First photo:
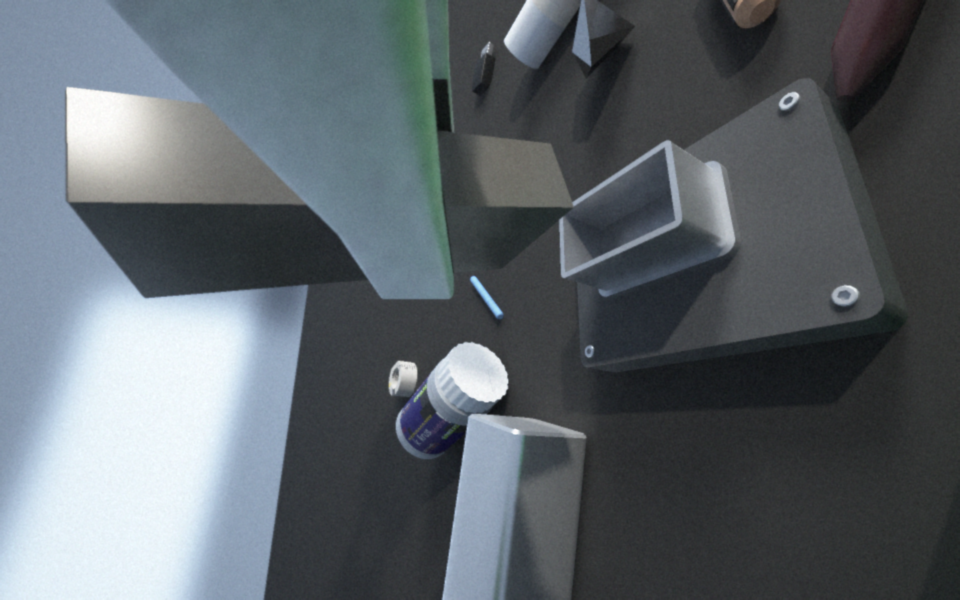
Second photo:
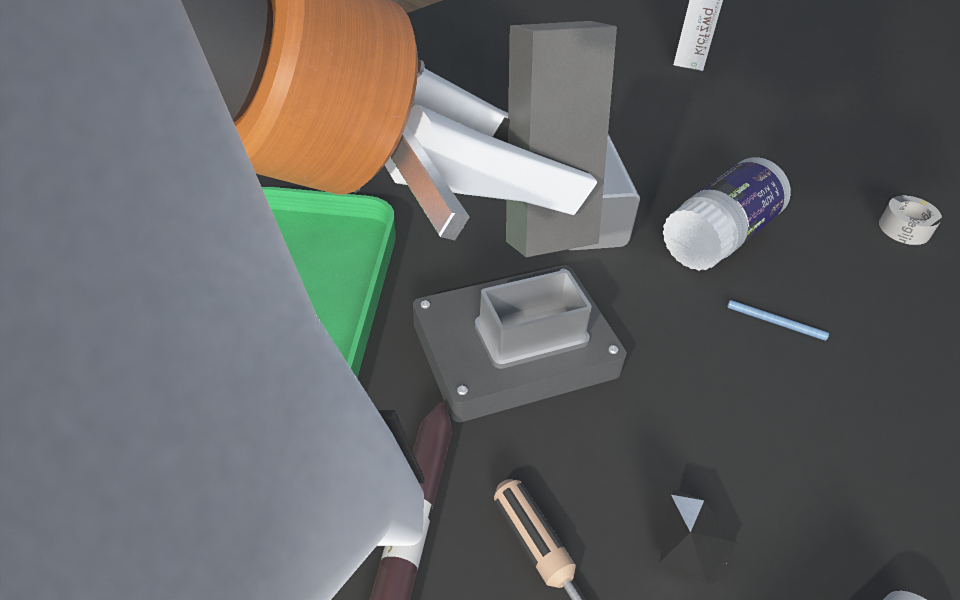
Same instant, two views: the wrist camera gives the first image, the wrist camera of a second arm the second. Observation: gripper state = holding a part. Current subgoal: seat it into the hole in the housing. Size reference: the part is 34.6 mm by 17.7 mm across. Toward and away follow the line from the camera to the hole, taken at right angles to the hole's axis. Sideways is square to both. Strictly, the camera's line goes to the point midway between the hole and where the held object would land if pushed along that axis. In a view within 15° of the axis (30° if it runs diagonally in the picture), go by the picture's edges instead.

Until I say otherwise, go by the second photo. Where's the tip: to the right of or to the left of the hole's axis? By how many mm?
3.5 mm right
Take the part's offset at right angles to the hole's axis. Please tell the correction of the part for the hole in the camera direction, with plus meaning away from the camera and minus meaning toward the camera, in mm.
-7.7 mm
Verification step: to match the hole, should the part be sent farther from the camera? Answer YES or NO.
NO
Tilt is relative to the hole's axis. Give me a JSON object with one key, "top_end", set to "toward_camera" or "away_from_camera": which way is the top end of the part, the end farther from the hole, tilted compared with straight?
{"top_end": "away_from_camera"}
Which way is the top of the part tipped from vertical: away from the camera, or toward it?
away
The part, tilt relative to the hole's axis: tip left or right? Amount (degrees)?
5 degrees right
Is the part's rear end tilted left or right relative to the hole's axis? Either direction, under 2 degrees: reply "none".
Left
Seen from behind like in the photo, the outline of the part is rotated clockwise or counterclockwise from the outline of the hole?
counterclockwise
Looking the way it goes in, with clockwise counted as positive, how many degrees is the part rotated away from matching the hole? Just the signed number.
-4
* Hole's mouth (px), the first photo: (609, 216)
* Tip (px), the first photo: (524, 213)
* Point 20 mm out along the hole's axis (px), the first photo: (558, 193)
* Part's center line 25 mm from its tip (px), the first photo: (442, 213)
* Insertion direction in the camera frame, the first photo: [0.85, 0.20, 0.48]
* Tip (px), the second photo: (552, 242)
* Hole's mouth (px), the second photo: (536, 298)
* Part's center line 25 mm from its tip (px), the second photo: (555, 185)
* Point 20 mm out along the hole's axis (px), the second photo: (540, 265)
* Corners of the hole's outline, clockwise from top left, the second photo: (485, 291), (565, 272), (587, 306), (503, 327)
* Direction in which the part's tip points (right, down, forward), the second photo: [0.00, 0.89, 0.46]
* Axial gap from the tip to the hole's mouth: 26.5 mm
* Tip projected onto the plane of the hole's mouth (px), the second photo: (545, 287)
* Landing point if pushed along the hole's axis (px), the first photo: (593, 240)
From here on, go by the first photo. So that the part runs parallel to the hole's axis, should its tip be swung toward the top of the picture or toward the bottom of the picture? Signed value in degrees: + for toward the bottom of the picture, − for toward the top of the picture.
16
